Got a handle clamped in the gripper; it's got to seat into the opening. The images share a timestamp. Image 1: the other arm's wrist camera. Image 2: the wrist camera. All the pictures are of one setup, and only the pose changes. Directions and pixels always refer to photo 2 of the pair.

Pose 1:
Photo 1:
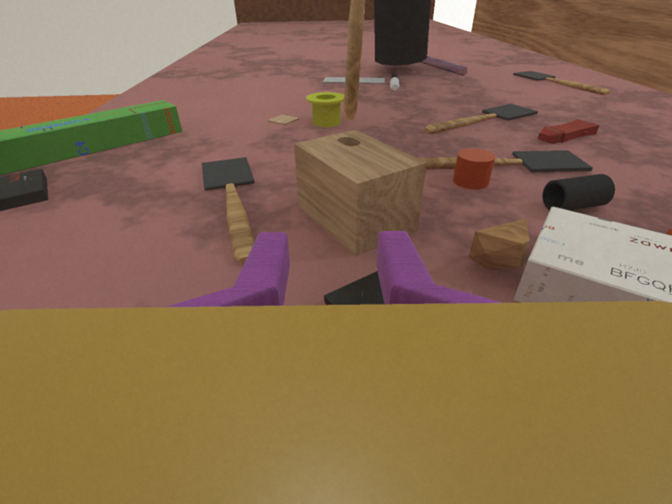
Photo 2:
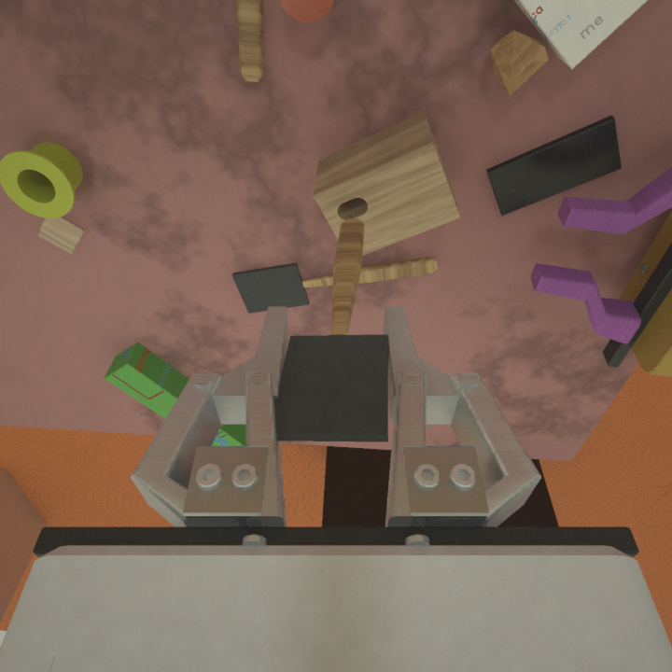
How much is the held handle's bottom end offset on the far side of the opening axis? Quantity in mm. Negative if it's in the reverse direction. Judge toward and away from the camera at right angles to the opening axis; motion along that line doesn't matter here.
-0.2
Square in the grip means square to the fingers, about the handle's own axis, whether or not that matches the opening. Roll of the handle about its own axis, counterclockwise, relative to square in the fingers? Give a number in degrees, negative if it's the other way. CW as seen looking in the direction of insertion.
5
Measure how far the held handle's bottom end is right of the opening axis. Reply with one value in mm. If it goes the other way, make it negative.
0.4
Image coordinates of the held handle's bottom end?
x=352, y=222
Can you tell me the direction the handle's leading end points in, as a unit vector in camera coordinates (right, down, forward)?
[0.08, -0.63, 0.77]
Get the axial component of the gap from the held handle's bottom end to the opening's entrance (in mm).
11.6

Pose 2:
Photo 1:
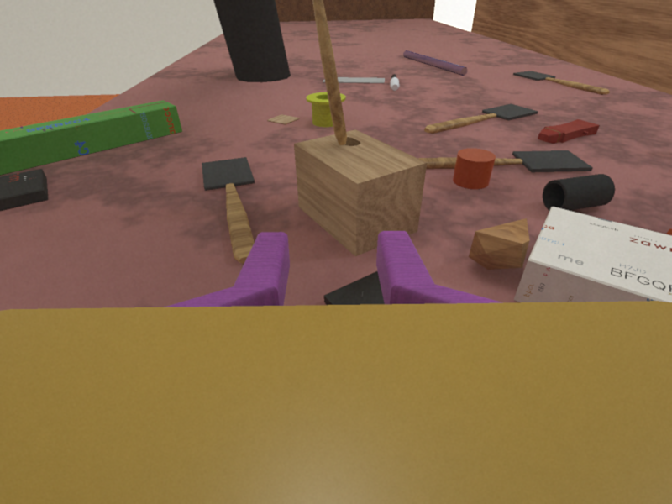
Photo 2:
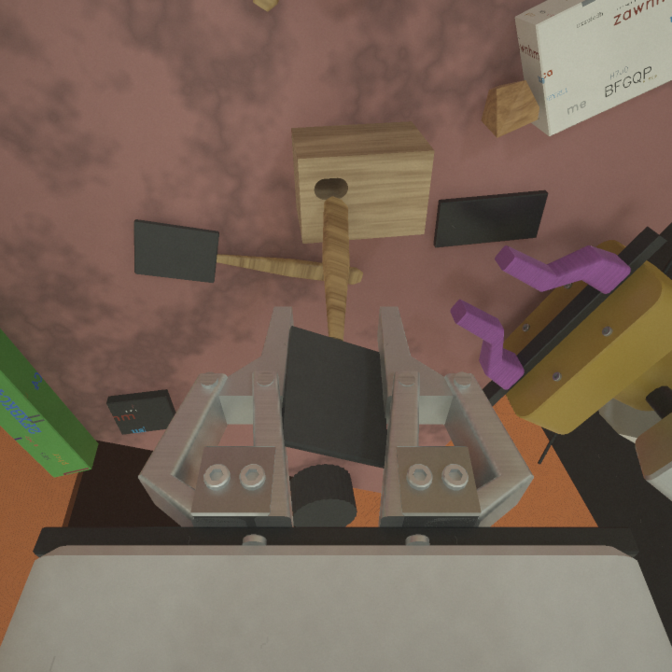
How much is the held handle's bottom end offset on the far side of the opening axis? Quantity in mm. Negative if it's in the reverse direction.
5.6
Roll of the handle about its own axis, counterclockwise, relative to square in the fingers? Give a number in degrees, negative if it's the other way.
-24
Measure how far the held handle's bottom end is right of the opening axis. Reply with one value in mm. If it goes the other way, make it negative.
0.4
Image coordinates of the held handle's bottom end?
x=335, y=201
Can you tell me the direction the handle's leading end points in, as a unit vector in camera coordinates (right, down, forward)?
[0.00, -0.73, 0.68]
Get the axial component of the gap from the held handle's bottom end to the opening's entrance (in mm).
0.6
